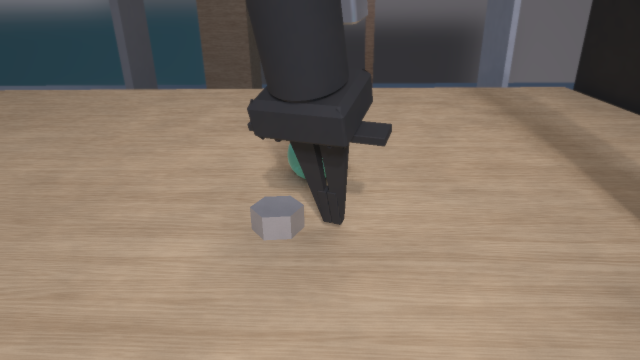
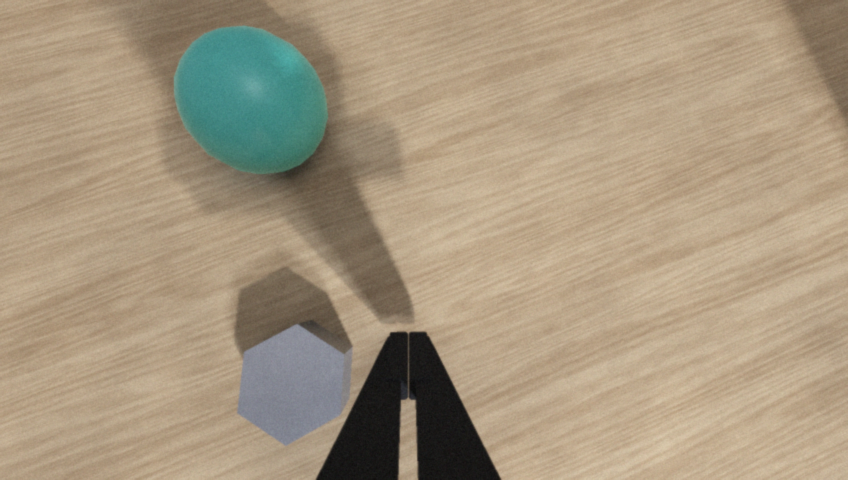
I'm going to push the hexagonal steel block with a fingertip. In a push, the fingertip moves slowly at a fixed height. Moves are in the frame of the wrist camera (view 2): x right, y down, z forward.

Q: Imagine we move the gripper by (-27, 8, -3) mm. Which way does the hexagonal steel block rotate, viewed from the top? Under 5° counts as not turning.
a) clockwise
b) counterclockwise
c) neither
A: c
